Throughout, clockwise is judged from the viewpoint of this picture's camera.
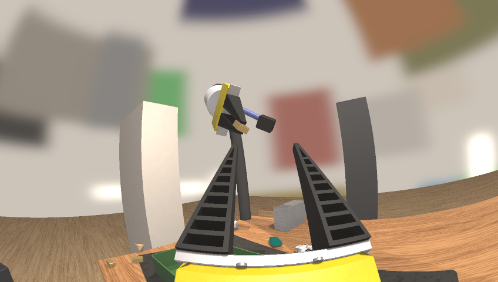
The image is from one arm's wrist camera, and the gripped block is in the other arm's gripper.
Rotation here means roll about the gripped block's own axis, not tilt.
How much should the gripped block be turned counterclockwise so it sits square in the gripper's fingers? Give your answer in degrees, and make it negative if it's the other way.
14
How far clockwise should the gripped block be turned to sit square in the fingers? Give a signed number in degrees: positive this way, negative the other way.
-14
